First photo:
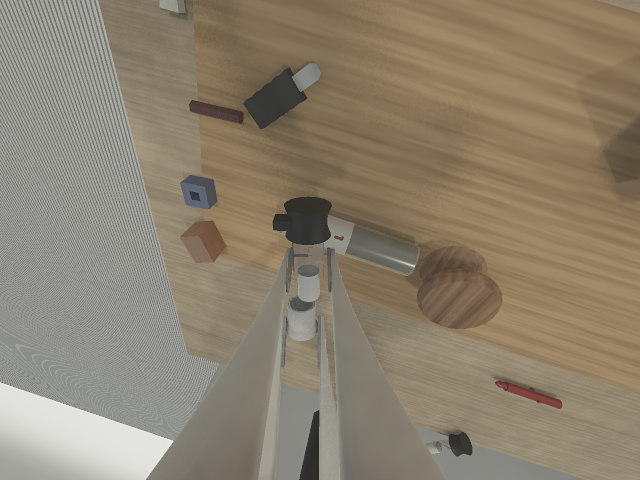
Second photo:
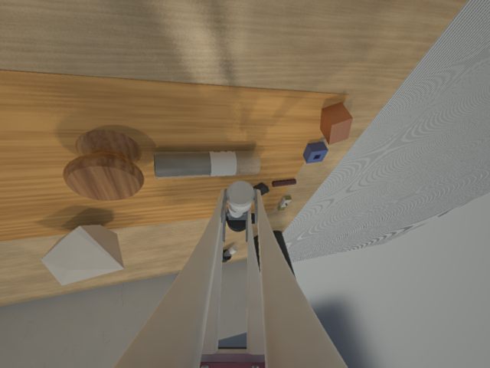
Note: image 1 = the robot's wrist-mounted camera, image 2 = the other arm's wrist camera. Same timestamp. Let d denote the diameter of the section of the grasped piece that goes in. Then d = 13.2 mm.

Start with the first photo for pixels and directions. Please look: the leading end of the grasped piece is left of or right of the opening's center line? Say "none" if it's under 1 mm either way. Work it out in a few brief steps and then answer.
Tip at [308, 295], opening at [301, 302]
Gap along the axis ≈ 6.4 mm
Pushed straight in, it lands at [308, 303]
Its miss has a component of 7.2 px right
Scale that way ≈ 1.58 px/mm
Offset = 7.2 / 1.58 = 4.6 mm
Answer: right
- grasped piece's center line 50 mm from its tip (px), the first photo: [308, 222]
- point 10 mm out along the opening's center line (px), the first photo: [301, 290]
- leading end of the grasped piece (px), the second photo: [235, 205]
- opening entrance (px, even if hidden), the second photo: [241, 202]
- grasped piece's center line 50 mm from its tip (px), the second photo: [237, 218]
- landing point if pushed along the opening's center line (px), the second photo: [235, 202]
